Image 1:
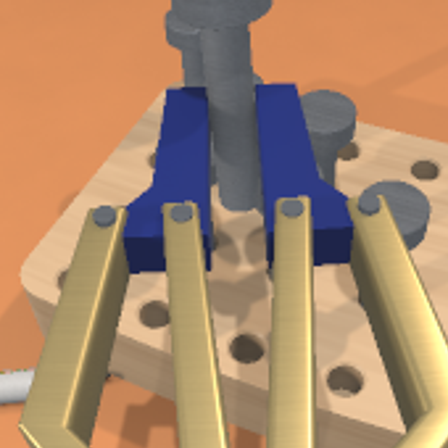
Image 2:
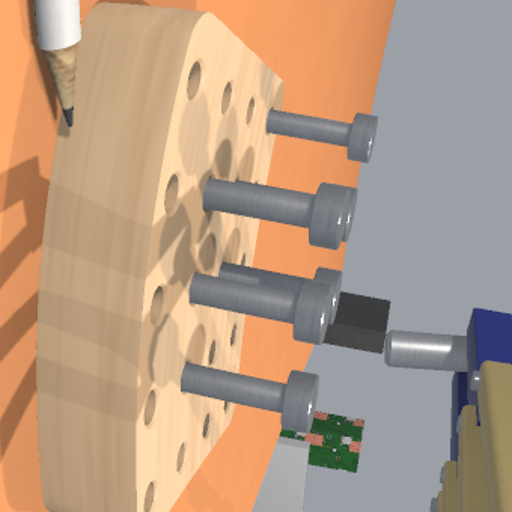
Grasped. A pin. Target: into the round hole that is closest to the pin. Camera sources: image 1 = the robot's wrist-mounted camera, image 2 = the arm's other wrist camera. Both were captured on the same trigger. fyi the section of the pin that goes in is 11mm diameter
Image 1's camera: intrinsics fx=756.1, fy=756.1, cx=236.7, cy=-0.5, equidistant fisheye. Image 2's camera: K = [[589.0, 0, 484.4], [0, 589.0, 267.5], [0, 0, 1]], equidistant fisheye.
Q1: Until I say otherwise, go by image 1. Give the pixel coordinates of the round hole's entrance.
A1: x=247, y=346
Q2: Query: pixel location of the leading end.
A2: x=241, y=201
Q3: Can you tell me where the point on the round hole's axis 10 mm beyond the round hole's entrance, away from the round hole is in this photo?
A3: x=246, y=330
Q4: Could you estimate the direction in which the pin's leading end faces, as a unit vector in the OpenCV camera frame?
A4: [0.07, 0.89, 0.46]
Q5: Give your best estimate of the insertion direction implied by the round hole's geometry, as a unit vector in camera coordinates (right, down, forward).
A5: [0.03, 0.84, 0.54]
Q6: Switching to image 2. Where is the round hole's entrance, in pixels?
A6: x=159, y=305
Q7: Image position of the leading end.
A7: x=385, y=347
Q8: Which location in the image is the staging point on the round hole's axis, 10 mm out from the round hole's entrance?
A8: x=188, y=312
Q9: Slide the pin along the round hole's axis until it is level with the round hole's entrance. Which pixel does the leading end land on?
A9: x=161, y=302
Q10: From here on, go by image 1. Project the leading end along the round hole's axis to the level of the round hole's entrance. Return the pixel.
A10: x=246, y=342
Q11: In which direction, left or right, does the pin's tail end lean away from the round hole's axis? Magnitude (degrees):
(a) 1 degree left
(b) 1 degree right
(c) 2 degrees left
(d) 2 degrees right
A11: c
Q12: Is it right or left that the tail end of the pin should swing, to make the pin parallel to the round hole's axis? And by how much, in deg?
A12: Right, 2 degrees
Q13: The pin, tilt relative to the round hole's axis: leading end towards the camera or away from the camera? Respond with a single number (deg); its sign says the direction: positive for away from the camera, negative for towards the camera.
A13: -6
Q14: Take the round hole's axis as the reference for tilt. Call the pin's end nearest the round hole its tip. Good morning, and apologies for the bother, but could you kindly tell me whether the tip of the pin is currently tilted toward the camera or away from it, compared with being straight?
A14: Toward
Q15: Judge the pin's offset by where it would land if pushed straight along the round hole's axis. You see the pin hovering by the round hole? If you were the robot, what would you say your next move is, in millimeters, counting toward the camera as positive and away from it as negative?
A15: +2 mm
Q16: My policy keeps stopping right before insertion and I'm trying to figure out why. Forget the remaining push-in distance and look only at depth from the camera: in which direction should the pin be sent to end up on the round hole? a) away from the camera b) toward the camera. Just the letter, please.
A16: b
